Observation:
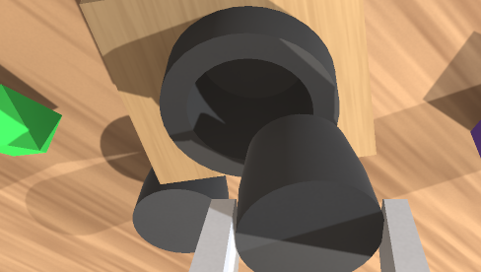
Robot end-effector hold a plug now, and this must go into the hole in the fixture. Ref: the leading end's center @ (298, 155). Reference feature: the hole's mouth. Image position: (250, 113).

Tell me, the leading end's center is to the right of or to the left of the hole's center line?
Right

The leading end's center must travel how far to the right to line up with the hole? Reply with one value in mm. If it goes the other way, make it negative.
-11.3

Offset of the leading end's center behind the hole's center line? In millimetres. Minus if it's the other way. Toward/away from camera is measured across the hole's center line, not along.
9.6

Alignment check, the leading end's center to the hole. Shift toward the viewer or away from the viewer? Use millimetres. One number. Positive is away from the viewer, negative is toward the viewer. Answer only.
-9.6

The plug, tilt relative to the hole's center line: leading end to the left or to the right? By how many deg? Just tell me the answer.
4 deg left

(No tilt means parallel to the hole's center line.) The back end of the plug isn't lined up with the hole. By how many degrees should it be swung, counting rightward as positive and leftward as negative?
-4°

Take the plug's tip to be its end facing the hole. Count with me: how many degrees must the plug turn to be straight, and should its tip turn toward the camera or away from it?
2 degrees, toward the camera.
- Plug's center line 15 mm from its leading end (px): (304, 198)
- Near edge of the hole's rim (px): (248, 58)
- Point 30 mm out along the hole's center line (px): (245, 205)
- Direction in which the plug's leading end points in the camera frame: [-0.11, -0.64, 0.76]
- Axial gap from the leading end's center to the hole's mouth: 4.4 mm
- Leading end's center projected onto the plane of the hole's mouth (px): (297, 144)
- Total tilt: 4 deg
